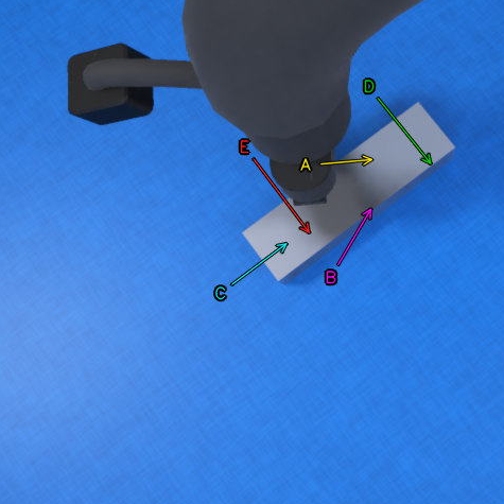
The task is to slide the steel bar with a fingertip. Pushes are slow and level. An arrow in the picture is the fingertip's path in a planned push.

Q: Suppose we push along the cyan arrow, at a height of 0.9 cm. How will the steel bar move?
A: It slides along with almost no turn.
